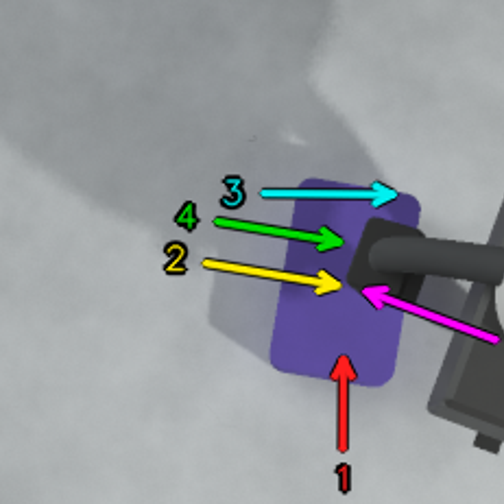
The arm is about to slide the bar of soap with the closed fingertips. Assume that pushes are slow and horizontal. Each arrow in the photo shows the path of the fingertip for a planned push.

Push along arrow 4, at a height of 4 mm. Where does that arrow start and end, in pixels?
From (217, 221) to (338, 241)

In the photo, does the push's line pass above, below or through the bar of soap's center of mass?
Above it

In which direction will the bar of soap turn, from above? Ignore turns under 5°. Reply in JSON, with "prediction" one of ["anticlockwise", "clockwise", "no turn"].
{"prediction": "clockwise"}
